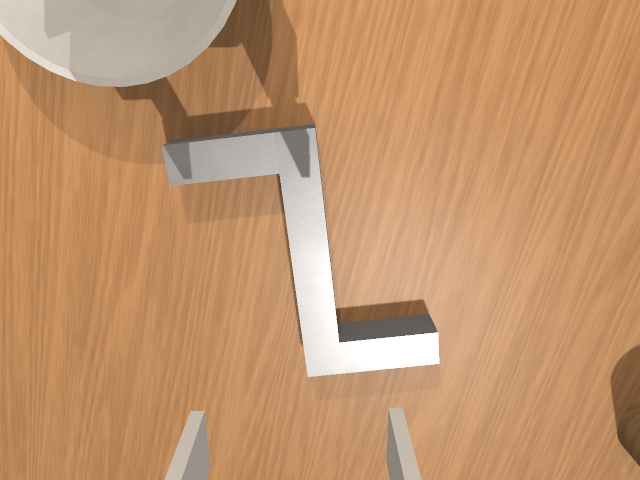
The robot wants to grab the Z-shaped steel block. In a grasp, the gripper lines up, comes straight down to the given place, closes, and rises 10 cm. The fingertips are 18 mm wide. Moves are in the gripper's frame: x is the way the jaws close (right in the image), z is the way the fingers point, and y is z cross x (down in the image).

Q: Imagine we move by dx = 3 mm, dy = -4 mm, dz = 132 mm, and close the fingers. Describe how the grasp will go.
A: It's held firmly, and lifts cleanly.
